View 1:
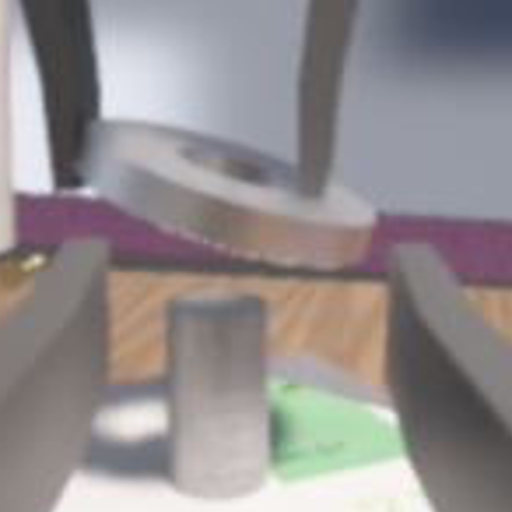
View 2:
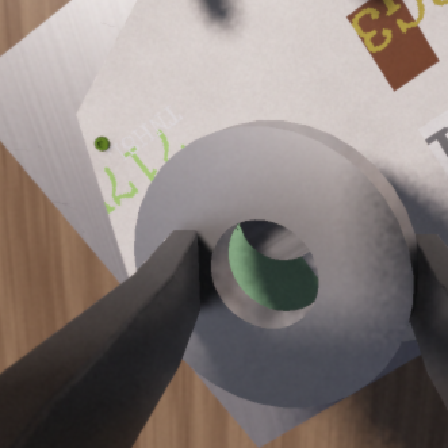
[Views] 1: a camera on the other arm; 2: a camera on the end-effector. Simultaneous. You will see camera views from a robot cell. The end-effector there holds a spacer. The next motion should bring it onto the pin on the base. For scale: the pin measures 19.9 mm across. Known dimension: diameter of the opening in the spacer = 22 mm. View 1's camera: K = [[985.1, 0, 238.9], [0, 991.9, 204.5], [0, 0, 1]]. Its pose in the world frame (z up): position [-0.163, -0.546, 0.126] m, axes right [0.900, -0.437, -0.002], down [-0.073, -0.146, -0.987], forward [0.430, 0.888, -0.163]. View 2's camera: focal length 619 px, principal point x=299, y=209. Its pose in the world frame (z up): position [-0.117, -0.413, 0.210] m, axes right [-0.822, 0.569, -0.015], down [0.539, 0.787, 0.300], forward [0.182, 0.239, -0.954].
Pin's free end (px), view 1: x=216, y=303
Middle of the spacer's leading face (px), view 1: x=220, y=207
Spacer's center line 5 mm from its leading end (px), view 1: x=228, y=182
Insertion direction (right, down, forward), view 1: [0.00, 0.99, 0.16]
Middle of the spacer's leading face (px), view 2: x=278, y=260
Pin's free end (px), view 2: x=283, y=219
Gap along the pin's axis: 18.0 mm
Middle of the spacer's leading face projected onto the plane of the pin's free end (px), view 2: x=282, y=230
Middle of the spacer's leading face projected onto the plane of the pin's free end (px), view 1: x=220, y=299
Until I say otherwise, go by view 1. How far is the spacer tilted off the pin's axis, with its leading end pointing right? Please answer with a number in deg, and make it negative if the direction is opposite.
-17.6
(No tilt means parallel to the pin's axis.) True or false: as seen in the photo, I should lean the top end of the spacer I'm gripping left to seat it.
True
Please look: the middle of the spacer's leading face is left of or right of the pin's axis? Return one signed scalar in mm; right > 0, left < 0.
+0.8
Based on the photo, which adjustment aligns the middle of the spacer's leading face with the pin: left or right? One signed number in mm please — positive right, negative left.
-0.8
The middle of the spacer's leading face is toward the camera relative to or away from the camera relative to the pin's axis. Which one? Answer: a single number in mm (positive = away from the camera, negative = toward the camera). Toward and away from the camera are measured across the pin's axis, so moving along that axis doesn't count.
+2.7
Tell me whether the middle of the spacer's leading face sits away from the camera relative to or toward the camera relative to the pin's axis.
Away
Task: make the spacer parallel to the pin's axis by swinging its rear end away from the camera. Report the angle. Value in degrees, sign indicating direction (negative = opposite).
+4.2
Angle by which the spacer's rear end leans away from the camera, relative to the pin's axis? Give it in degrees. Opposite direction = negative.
-4.2
